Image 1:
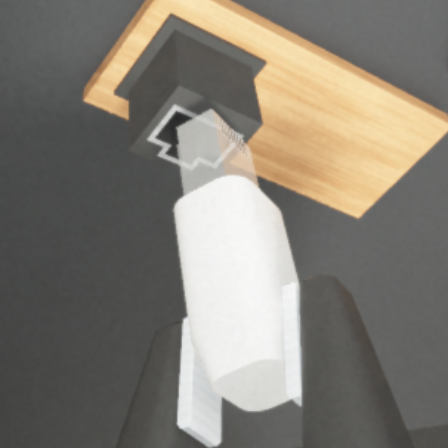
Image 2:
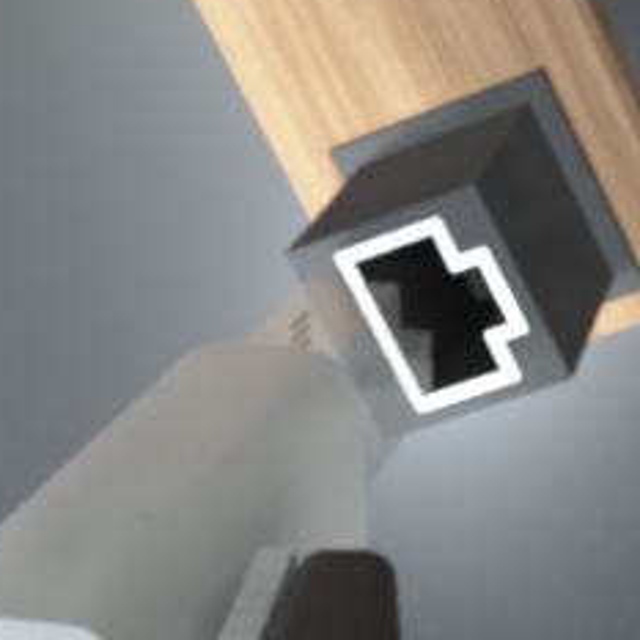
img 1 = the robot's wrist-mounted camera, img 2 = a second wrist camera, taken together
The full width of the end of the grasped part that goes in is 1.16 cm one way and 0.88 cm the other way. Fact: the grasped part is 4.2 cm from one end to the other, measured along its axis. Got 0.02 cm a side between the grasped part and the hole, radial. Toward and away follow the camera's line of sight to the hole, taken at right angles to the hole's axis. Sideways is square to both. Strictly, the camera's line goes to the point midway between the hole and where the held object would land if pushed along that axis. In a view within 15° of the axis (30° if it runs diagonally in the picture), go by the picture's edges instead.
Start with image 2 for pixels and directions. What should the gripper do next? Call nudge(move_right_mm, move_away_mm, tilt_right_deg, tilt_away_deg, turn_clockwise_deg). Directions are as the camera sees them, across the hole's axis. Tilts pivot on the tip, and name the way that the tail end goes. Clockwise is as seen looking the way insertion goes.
nudge(2.7, -3.4, 3, 5, -24)
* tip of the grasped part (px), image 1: (213, 136)
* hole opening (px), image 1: (195, 137)
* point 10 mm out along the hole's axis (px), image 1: (199, 179)
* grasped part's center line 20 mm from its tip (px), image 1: (233, 238)
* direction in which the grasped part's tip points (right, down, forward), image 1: [-0.16, -0.66, 0.74]
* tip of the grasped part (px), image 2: (356, 357)
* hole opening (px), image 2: (428, 316)
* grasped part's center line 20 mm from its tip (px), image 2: (238, 498)
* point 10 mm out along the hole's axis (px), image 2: (383, 389)
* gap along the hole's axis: 4 mm
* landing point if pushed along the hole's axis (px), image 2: (375, 330)
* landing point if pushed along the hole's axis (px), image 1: (211, 120)

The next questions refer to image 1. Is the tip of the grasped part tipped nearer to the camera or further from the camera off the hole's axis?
nearer

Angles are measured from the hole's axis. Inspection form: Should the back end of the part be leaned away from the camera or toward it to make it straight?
The back end should be leaned 5.5° toward the camera.
